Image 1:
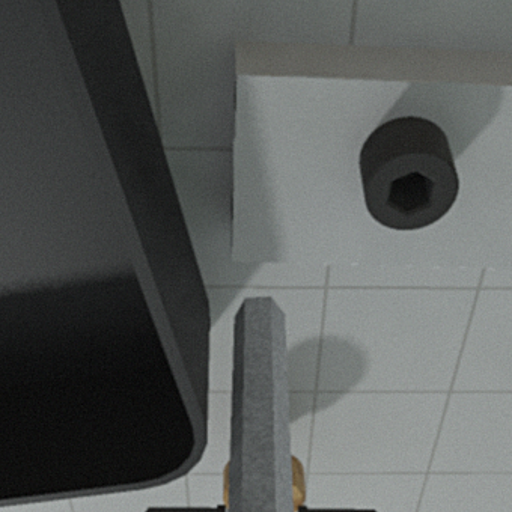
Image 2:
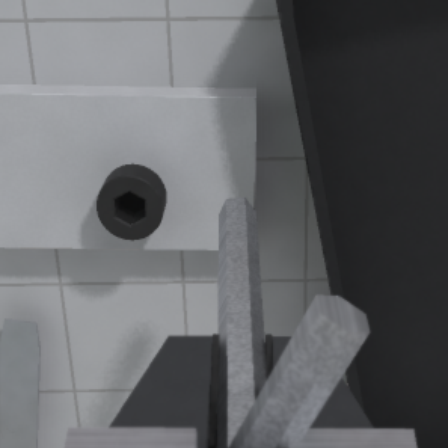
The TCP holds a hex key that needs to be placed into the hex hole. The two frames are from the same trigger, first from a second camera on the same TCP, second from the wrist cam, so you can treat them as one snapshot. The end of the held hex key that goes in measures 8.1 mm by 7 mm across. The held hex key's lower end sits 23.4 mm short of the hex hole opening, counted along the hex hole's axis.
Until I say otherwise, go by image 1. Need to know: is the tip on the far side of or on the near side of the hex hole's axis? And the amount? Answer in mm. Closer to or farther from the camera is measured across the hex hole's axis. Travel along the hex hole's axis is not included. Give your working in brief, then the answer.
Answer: Image 1: tip at [259, 313], hex hole at [411, 193]
Image 2: tip at [237, 212], hex hole at [129, 208]
Let g be the gap along the axis, d the offset away from image 1's camera, and s the offset to the right in image 1
s ≈ -27.0 mm
In image 1 it looks 11.8 mm out along the axis: 0.59 g + 0.8 d + 0.12 s = 11.8
In image 2 it looks -8.0 mm out along the axis: 0.33 g - 0.78 d + 0.54 s = -8.0
Solving: g = 23.5 mm, d = 1.5 mm
Answer: far side, 1.5 mm

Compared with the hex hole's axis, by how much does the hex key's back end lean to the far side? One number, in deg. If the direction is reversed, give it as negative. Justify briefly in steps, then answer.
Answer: Tip at [259, 313]
30 mm back along its center line: [260, 443]
If it were straight, that would be at [263, 464]
The difference has a component of 19.7 px to the near side
At about 4.71 px/mm, that's 19.7 / 4.71 = 4.2 mm
Its back end leans asin(4.2 / 30) = 8° that way, so its tip points to the far side
Answer: -8

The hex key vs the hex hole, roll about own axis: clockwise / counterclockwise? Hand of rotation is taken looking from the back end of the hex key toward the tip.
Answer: clockwise
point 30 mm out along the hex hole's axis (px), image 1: [438, 312]
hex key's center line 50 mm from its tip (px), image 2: [241, 342]
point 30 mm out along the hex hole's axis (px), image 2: [113, 252]
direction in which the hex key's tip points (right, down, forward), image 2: [-0.04, -0.60, 0.80]
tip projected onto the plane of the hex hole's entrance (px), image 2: [238, 181]
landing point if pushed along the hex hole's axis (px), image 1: [257, 222]

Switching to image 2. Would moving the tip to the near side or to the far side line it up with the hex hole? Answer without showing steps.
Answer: far side

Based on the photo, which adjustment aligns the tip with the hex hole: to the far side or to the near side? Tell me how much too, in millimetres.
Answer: far side, 12.8 mm
